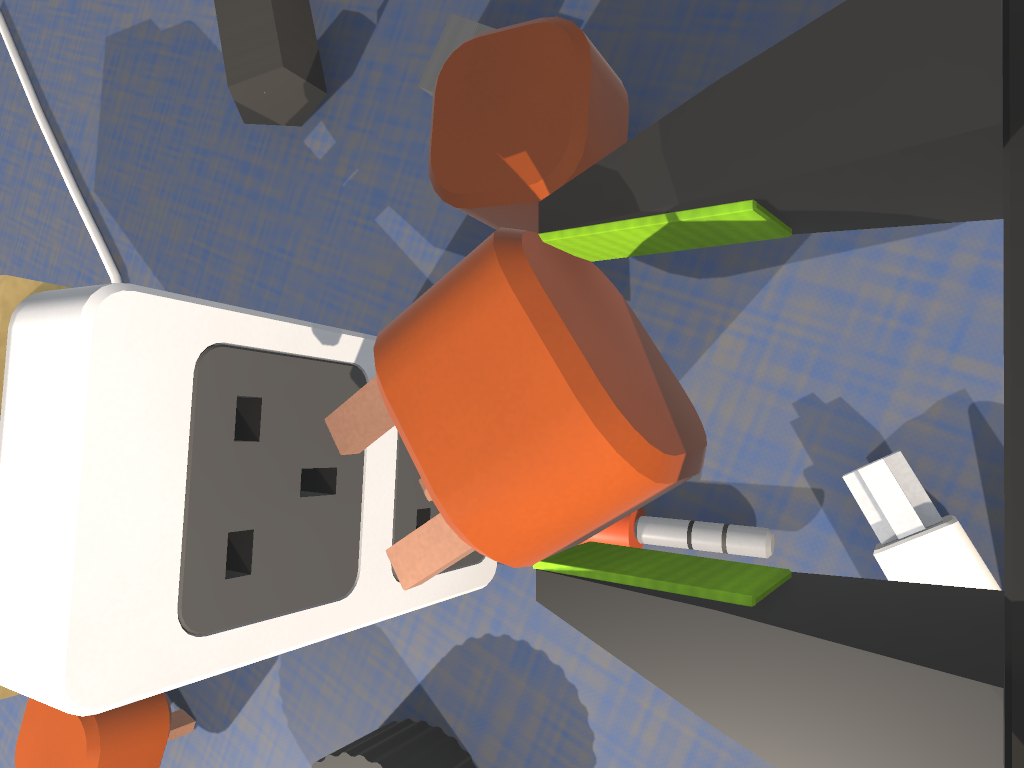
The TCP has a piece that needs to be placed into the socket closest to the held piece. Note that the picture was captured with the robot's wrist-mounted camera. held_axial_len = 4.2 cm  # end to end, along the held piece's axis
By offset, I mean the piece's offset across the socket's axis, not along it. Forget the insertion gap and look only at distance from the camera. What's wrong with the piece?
Too far from the camera.

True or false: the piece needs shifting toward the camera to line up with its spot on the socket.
True

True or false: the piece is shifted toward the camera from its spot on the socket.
False

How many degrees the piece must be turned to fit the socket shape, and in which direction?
3° clockwise

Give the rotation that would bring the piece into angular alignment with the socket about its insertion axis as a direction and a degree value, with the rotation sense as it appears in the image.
clockwise 3 deg

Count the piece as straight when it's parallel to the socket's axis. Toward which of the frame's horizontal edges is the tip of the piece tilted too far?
Toward the bottom edge
